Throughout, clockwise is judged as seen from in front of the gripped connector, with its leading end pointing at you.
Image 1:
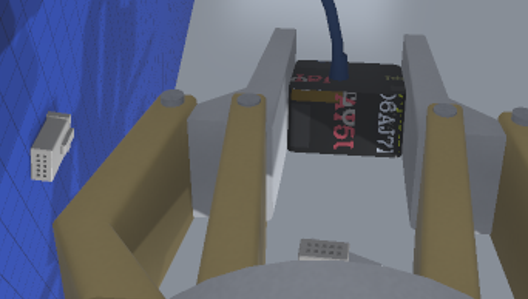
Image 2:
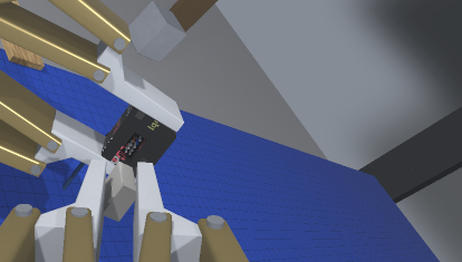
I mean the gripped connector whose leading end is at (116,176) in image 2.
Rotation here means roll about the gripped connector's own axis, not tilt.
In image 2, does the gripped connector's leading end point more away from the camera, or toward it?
Away

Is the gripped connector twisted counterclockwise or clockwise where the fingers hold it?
Counterclockwise
